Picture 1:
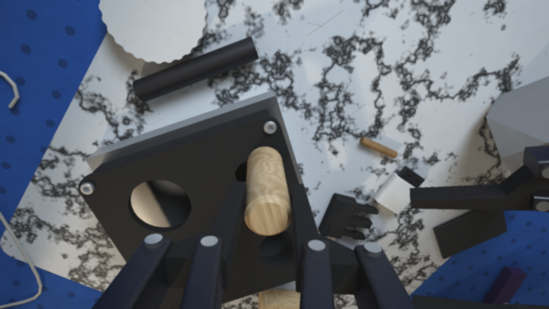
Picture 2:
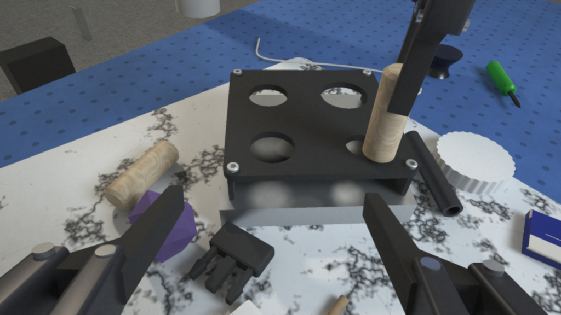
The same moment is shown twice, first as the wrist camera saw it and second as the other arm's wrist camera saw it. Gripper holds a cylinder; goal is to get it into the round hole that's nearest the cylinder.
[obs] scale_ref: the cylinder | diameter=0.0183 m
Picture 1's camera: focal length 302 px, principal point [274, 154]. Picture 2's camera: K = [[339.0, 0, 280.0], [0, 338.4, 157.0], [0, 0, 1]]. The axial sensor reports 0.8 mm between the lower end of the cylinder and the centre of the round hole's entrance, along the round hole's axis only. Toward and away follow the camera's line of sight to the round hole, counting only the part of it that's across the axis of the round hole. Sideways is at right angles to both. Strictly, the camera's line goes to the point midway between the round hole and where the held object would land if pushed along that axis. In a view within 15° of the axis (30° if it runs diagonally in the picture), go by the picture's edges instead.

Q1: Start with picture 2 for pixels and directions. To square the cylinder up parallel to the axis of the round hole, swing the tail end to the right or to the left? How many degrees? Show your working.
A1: Leading end at [377, 154]
20 mm back along its center line: [386, 126]
If it were straight, that would be at [386, 127]
The difference has a component of 0.6 px to the left
At about 1.94 px/mm, that's 0.6 / 1.94 = 0.3 mm
Its tail end leans asin(0.3 / 20) = 1° that way, so its leading end points to the right
=> right, 1°
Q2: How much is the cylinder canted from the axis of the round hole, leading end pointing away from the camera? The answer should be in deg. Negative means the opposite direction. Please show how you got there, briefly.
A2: If it were straight, the cylinder would be seen about 50° from end-on
It's seen about 52° from end-on
Its tail end leans 52 - 50 = 2° further from the camera, so its leading end points nearer to the camera
=> -2
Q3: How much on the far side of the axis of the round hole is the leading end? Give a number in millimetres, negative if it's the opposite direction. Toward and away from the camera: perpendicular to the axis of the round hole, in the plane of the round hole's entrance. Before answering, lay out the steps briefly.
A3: Picture 2: leading end at [377, 154], round hole at [362, 145]
Picture 1: leading end at [264, 161], round hole at [253, 176]
Let g be the gap along the axis, d the offset away from picture 2's camera, and s the offset to the right in picture 2
s ≈ 9.8 mm
In picture 2 it looks -2.9 mm out along the axis: 0.77 g + 0.64 d - 0.02 s = -2.9
In picture 1 it looks 7.0 mm across the axis (right is positive): -0.98 d + 0.19 s = 7.0
Solving: g = 0.8 mm, d = -5.2 mm
=> -5.2
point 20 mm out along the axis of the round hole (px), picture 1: [254, 194]
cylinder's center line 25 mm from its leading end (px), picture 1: [266, 183]
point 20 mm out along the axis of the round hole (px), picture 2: [370, 118]
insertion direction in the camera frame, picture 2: [-0.04, 0.72, 0.69]
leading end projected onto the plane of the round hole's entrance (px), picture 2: [377, 155]
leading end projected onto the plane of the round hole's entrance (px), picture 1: [264, 160]
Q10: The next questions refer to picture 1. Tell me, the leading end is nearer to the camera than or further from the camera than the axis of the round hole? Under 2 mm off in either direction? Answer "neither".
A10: nearer
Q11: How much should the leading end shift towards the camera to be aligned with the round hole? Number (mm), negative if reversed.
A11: -8.3
